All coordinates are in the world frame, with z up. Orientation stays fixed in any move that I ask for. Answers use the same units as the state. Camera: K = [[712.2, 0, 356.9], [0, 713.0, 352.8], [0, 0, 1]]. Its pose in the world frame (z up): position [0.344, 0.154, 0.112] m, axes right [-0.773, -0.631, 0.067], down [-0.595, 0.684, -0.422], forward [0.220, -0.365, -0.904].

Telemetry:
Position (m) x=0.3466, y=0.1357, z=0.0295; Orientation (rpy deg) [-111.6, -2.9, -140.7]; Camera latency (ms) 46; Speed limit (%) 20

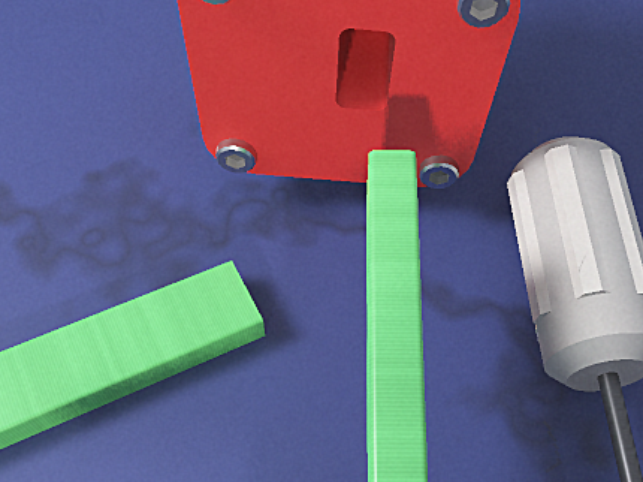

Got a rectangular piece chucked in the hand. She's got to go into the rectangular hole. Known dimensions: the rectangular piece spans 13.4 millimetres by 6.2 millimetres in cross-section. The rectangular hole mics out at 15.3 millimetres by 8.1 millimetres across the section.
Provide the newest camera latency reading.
46 ms
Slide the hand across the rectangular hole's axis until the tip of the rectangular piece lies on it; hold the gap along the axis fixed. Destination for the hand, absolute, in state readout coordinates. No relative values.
x=0.3501, y=0.1383, z=0.0300
